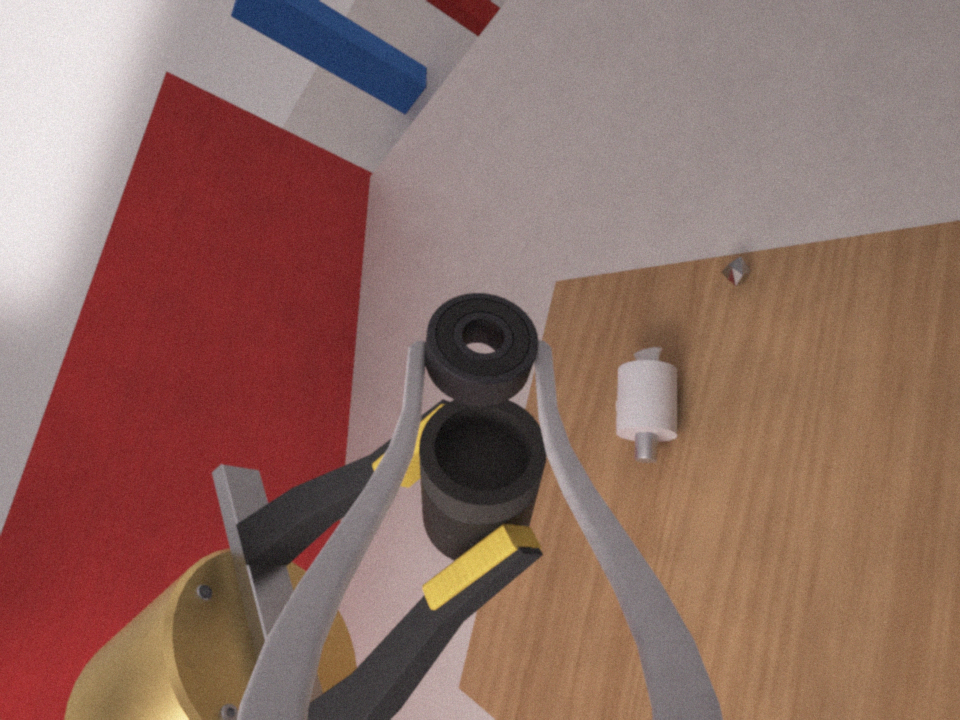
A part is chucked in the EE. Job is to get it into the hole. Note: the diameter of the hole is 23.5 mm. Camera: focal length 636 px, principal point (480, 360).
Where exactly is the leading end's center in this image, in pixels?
(478, 359)

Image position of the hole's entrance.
(483, 446)

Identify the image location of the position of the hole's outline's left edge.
(434, 442)

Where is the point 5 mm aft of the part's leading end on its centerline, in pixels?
(481, 345)

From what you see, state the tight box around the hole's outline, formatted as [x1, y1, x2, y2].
[434, 406, 531, 490]

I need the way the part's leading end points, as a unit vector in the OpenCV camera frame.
[-0.12, 0.55, 0.82]

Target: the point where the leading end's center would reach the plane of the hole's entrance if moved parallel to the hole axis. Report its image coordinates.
(473, 431)

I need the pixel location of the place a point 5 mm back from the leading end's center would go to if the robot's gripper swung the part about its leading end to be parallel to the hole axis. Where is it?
(479, 344)

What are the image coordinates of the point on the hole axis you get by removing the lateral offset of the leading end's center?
(490, 375)

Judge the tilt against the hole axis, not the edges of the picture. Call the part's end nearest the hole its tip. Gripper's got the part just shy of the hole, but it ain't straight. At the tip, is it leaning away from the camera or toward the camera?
Away

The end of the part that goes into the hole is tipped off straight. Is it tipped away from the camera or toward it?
away

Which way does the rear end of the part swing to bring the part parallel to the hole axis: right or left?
left

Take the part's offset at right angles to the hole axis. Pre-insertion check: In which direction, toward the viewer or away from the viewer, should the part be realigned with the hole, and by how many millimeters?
Toward the viewer, 4.0 mm

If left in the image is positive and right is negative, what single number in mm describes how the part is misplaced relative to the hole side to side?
+2.8 mm

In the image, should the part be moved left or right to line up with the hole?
Right

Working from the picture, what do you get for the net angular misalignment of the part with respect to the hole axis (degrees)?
6
